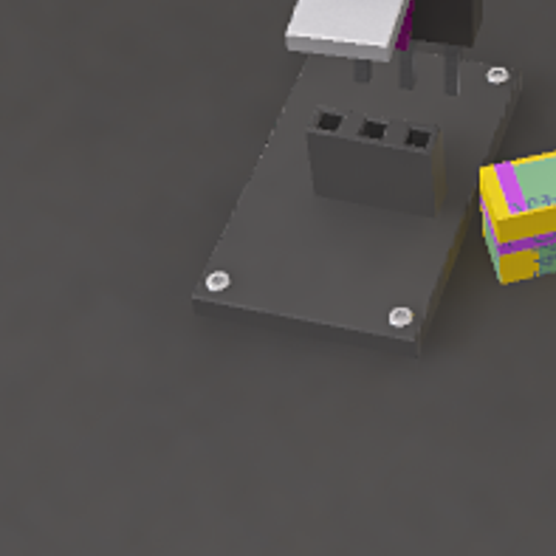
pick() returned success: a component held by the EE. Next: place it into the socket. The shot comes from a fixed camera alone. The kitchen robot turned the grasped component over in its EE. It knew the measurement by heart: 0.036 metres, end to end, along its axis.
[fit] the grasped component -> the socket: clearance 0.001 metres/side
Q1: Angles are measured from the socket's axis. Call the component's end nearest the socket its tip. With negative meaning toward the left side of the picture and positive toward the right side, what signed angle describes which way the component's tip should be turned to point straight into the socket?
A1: +4°
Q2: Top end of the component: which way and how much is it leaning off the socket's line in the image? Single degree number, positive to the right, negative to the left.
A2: 4°
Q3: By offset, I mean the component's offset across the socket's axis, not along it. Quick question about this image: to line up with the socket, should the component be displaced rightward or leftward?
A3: It should be displaced leftward.
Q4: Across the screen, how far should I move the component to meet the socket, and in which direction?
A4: 10 mm to the left
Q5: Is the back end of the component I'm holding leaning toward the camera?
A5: No.
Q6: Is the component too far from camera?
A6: Yes
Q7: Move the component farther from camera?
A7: No
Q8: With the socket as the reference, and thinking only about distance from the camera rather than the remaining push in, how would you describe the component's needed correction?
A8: Closer to the camera
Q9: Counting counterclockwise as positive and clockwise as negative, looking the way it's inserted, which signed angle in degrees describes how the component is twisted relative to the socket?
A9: 4°
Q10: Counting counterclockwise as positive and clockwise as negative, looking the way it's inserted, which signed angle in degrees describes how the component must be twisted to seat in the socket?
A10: -4°
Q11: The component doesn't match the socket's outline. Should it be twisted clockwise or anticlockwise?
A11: clockwise
